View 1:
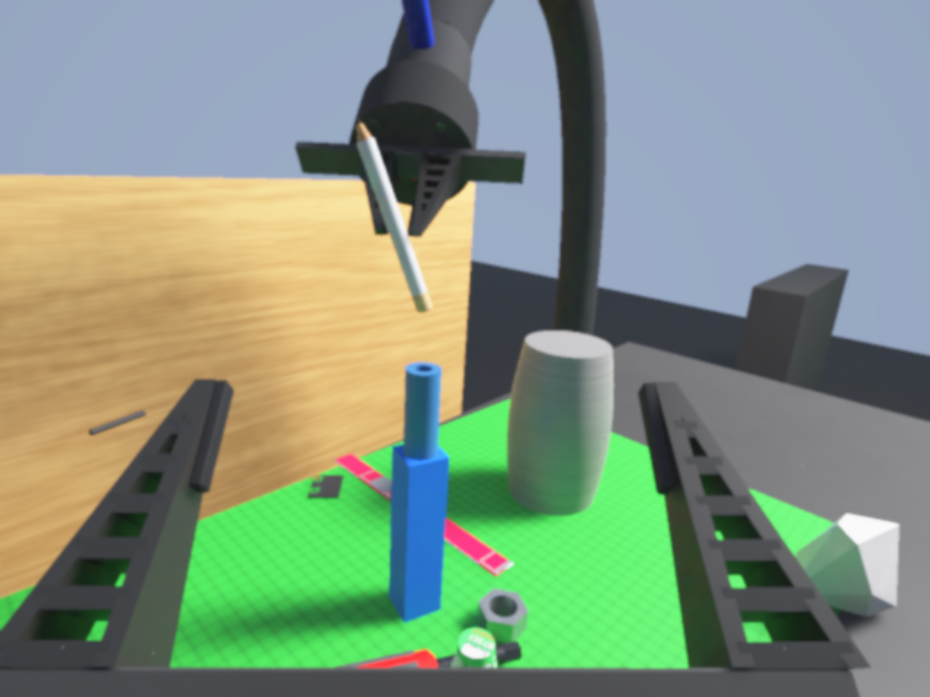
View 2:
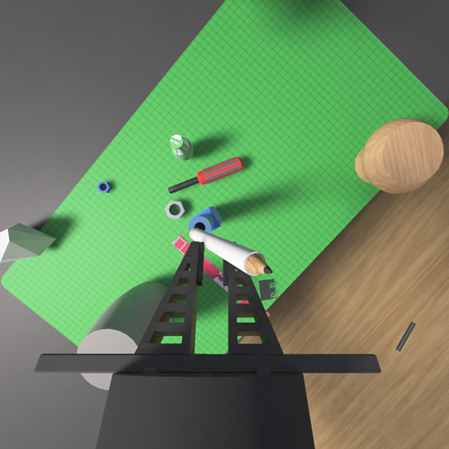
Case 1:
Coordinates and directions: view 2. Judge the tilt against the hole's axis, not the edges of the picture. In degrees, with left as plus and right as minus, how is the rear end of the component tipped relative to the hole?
-21°

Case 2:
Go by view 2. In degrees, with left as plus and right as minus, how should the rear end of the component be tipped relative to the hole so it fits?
+21°

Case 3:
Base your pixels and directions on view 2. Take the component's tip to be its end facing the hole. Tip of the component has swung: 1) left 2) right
1
